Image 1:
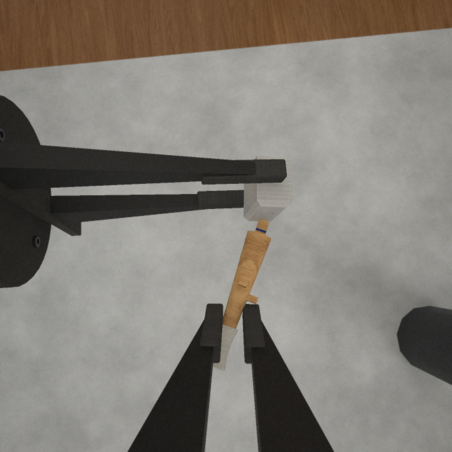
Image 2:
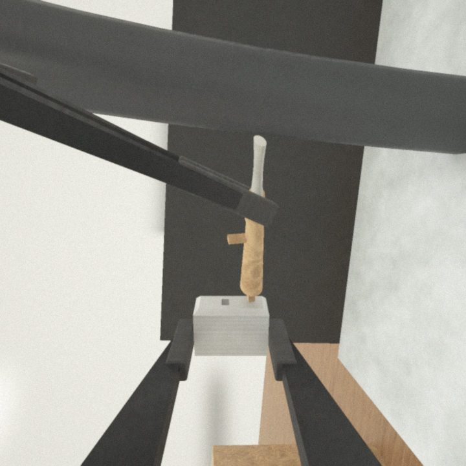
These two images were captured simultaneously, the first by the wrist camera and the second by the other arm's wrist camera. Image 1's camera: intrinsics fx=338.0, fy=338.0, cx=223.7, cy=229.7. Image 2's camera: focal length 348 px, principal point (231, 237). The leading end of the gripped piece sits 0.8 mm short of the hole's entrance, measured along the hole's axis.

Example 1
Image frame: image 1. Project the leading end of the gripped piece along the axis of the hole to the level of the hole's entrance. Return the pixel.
(264, 219)

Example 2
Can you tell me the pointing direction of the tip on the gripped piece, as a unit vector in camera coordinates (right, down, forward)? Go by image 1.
[0.33, -0.92, 0.22]

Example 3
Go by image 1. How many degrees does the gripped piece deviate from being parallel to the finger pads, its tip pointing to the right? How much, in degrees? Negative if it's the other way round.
+18.6

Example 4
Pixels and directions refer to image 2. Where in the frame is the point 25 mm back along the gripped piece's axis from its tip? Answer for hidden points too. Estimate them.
(253, 249)

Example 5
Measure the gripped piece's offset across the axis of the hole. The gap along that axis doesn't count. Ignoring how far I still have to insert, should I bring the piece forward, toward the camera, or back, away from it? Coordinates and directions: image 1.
I should bring it forward.

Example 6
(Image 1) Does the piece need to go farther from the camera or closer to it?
Closer to the camera, by 9.9 mm.

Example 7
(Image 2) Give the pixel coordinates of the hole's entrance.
(225, 301)

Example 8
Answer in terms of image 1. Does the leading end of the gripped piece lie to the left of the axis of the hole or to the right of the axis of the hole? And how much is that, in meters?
0.0013 m left

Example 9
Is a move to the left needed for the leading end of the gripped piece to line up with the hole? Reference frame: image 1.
no

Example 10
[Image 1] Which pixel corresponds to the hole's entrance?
(267, 213)

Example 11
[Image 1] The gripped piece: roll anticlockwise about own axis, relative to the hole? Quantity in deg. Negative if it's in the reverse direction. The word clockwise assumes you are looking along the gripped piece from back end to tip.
+8.3

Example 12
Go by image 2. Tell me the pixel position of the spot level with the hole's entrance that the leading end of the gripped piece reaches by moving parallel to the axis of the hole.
(250, 300)

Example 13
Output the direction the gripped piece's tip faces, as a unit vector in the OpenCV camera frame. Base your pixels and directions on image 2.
[-0.01, 0.81, 0.59]

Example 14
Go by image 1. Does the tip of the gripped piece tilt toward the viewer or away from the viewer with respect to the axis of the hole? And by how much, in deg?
4.1° away

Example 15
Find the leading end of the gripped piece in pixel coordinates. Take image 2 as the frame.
(250, 298)

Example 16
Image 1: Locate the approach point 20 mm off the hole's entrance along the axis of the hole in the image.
(267, 260)

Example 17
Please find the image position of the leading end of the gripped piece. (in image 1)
(264, 220)

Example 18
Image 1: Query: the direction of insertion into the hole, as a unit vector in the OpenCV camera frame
[0.02, -0.98, 0.20]
